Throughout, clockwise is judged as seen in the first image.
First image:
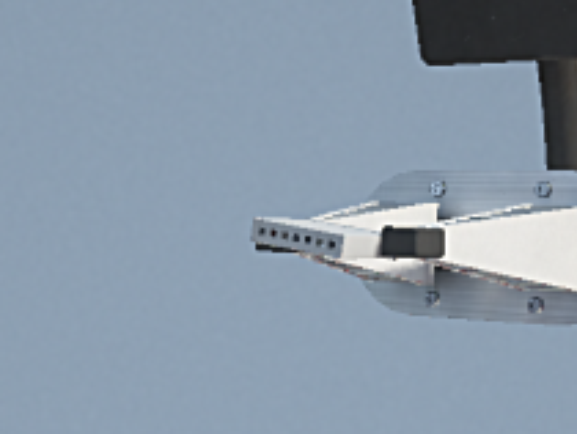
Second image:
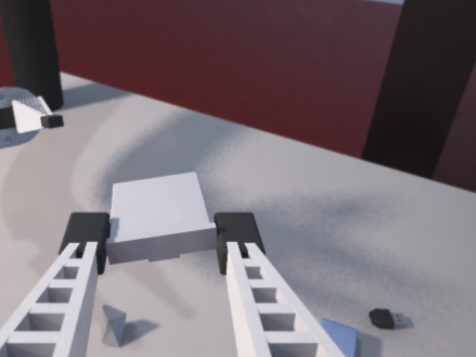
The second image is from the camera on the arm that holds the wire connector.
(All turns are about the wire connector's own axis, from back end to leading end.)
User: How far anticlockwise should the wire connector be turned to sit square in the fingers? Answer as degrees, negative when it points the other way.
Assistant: 7.8

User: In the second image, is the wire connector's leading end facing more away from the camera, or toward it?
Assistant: Away
